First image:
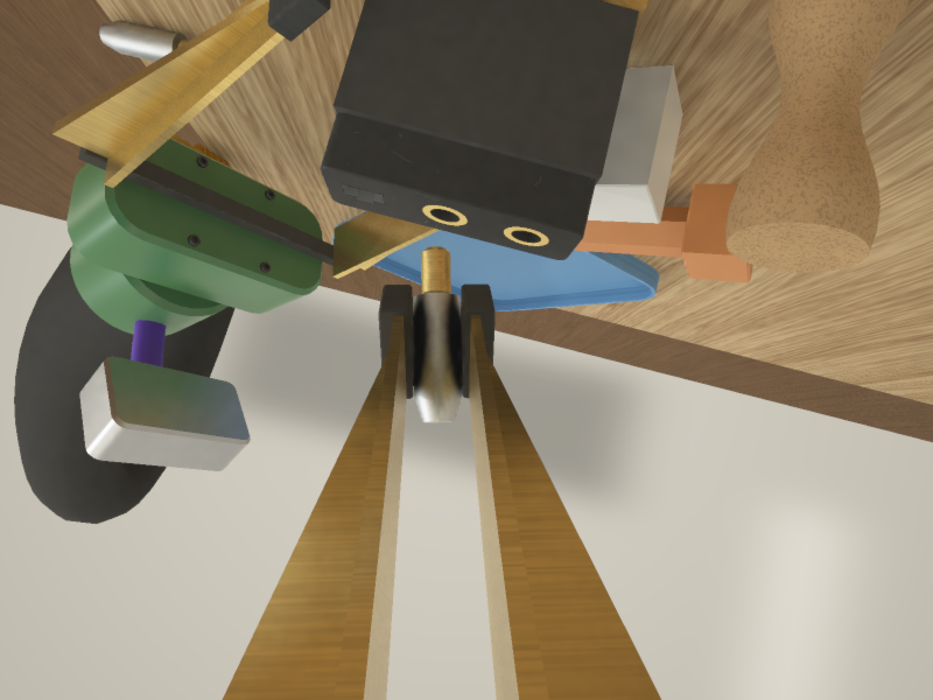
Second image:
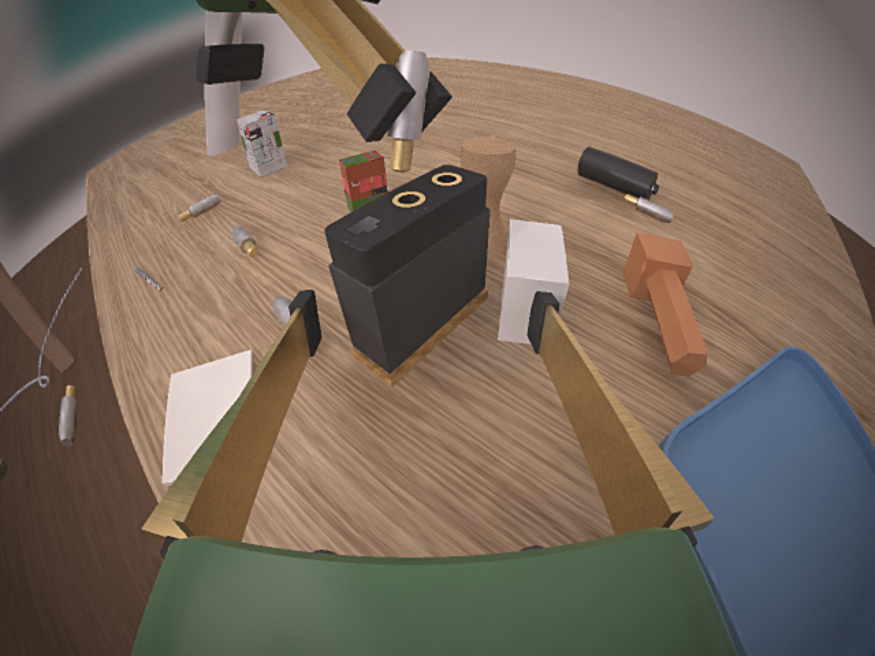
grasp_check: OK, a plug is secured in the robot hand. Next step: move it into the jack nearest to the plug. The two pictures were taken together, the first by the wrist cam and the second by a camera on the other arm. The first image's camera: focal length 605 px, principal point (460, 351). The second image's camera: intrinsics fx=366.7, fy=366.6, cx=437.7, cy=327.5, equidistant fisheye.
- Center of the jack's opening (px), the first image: (444, 215)
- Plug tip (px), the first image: (435, 249)
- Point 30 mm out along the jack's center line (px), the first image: (418, 314)
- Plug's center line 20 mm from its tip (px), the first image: (436, 319)
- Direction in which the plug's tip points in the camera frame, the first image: [-0.02, -0.99, 0.15]
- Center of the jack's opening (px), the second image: (408, 199)
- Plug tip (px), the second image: (400, 170)
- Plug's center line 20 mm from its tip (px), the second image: (405, 121)
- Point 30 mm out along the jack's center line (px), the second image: (402, 129)
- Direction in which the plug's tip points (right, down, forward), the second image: [-0.13, 0.80, 0.58]
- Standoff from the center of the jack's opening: 11.8 mm
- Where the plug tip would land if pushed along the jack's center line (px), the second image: (402, 196)
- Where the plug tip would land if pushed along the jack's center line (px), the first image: (445, 210)
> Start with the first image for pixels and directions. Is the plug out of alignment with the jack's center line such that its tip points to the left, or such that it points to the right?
Left
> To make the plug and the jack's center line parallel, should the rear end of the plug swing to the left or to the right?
Left
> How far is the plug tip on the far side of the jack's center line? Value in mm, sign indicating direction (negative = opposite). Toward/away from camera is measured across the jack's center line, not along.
-3.8
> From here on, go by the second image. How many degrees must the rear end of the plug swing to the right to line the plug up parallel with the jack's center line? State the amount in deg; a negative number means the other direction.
-11
